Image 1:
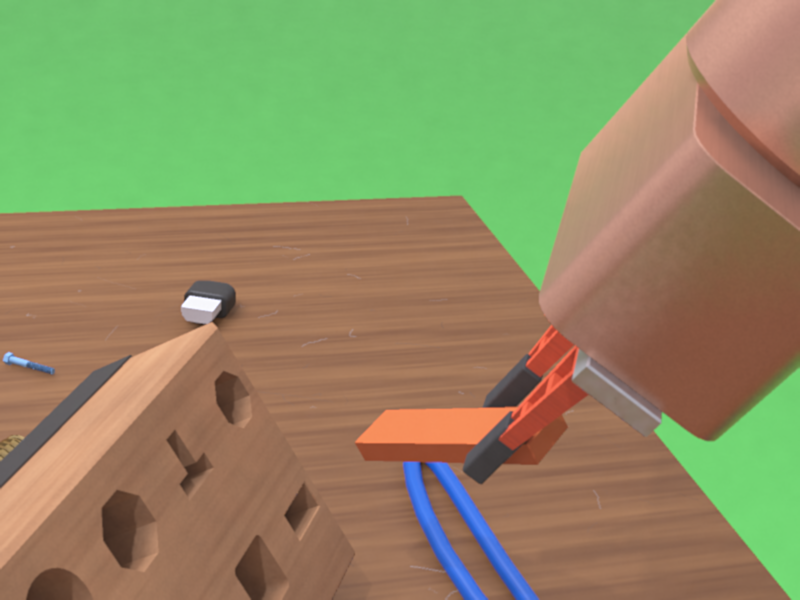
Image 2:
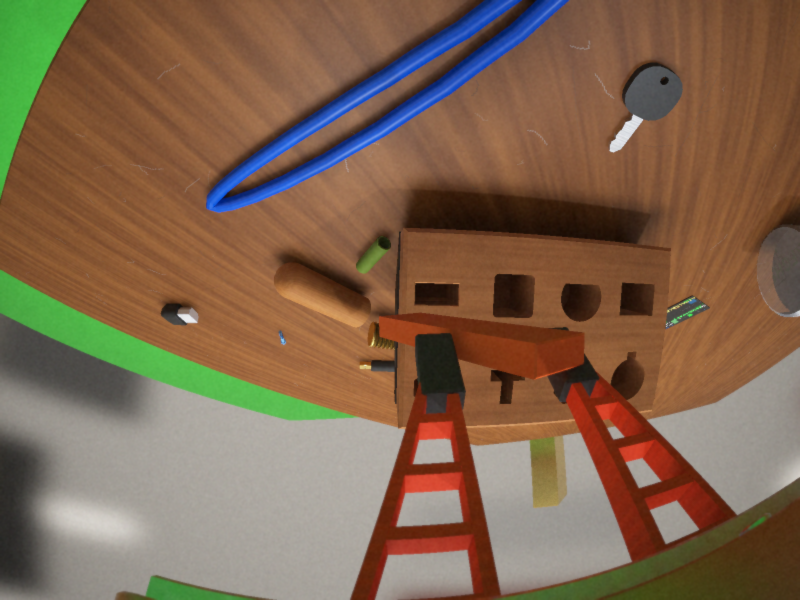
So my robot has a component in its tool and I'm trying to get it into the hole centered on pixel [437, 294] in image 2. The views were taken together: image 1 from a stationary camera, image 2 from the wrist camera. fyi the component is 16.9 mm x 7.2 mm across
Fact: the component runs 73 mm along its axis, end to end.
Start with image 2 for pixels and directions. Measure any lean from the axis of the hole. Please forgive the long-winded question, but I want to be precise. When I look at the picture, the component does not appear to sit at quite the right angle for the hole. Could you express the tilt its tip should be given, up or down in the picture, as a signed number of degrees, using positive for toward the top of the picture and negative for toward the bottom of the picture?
+4°

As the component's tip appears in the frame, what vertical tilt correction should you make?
Tip tilted up

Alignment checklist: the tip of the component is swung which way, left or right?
left

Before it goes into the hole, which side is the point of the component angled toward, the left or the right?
It's angled toward the left.

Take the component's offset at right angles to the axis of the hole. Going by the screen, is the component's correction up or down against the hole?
The correction is up on the screen.

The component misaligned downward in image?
Yes

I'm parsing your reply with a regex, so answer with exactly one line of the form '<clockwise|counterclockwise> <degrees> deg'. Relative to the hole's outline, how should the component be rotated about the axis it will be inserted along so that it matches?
clockwise 3 deg

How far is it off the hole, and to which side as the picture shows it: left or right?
17 mm to the left

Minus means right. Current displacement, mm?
17 mm

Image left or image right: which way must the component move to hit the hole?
Image right
